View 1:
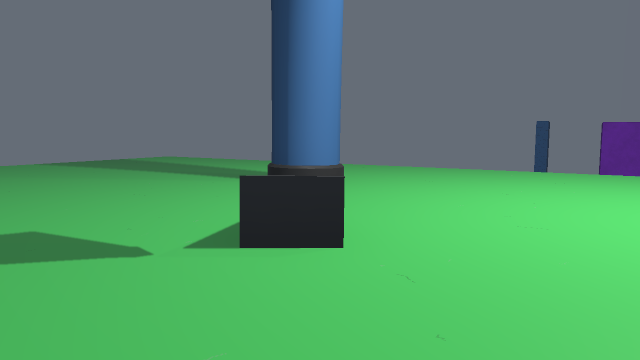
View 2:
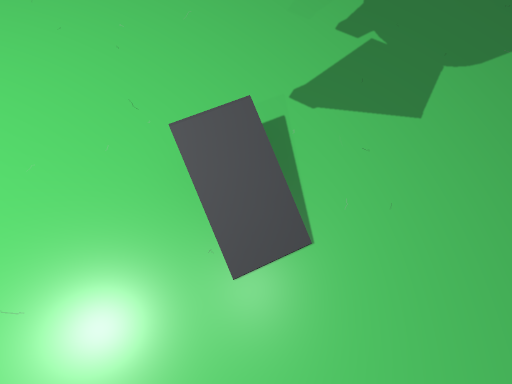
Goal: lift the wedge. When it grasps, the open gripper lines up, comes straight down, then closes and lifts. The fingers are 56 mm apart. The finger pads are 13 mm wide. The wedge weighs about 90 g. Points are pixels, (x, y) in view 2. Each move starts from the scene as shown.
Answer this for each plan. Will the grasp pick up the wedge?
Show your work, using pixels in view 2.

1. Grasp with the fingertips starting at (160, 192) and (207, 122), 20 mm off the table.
Way in: a finger hits the wedge at (211, 108).
Answer: No.

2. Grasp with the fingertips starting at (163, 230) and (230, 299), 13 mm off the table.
Way in: clear.
Between the pads: nothing. They close 13 mm to the side of it.
Answer: No.
